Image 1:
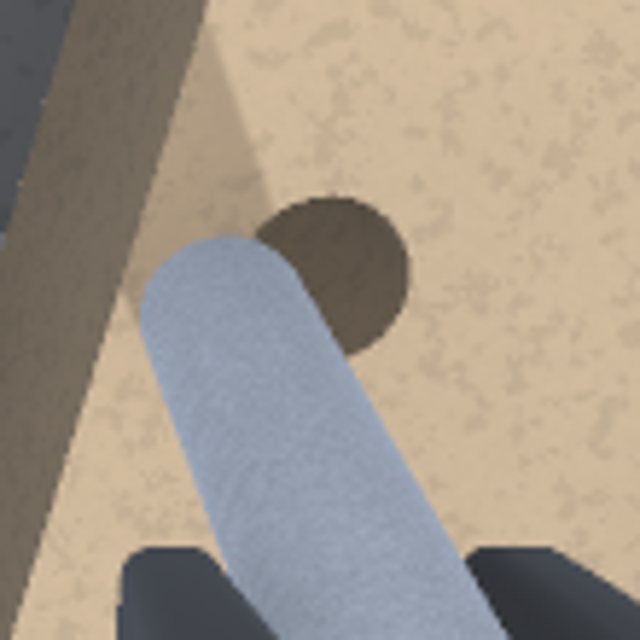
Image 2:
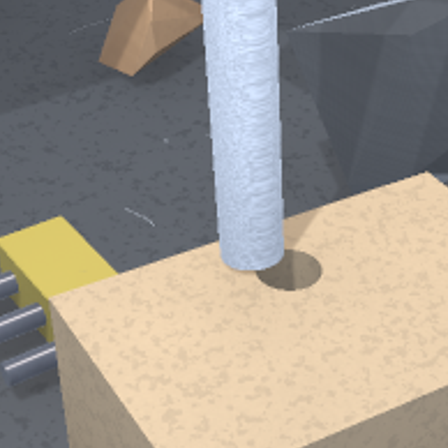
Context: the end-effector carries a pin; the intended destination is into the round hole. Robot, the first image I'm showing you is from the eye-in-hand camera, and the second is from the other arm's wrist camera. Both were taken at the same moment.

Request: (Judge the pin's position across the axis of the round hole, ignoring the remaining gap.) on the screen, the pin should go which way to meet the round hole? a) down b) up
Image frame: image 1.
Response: b

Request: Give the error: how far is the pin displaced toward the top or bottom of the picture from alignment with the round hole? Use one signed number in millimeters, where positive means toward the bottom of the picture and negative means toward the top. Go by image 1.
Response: +2.1 mm

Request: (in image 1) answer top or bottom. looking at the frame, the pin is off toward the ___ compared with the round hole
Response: bottom

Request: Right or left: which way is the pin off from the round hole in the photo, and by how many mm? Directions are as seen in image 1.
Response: Left, 6.1 mm

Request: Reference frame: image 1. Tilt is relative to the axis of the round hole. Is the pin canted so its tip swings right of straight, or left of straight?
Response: Right
